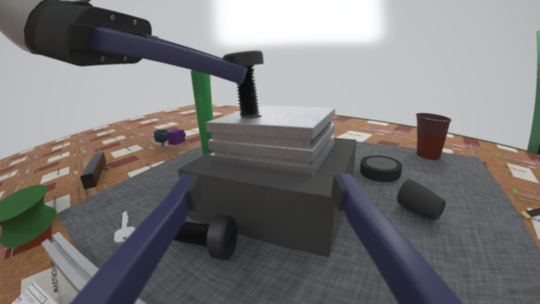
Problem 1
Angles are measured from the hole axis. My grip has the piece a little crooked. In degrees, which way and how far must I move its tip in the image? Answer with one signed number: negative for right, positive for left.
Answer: 3°

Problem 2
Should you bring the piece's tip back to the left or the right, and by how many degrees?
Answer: The left, 3°

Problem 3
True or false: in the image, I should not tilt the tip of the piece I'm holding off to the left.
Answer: False
